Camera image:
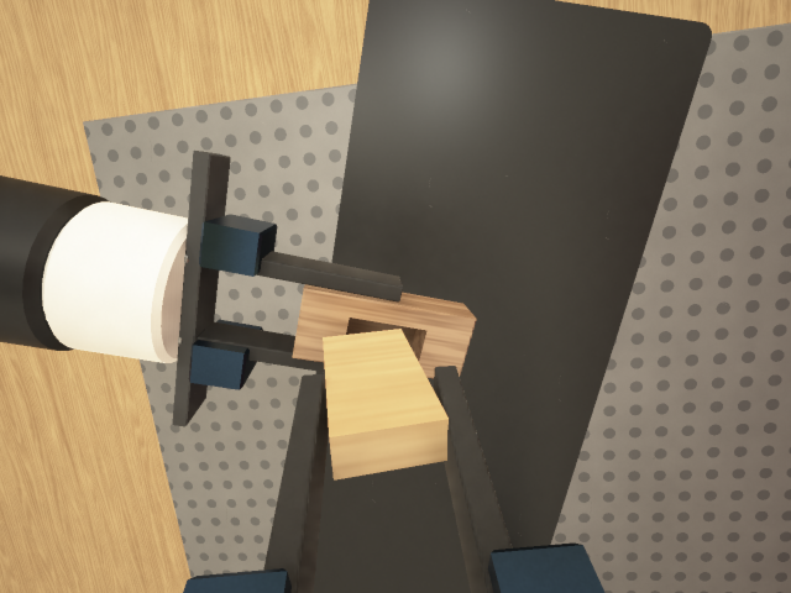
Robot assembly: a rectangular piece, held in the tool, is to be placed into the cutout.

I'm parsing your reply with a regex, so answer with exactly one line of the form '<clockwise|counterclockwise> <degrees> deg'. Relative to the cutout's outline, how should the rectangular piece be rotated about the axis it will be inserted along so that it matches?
clockwise 15 deg

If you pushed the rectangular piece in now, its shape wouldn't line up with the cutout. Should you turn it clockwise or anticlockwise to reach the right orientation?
Turn it clockwise.

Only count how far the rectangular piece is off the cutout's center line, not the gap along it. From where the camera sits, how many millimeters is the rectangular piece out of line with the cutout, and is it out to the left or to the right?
9 mm, to the left

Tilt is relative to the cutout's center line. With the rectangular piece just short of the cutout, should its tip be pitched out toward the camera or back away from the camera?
Back away from the camera

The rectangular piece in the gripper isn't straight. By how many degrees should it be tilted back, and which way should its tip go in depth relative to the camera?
2°, tip away from the camera

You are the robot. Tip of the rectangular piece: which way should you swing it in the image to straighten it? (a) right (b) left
a
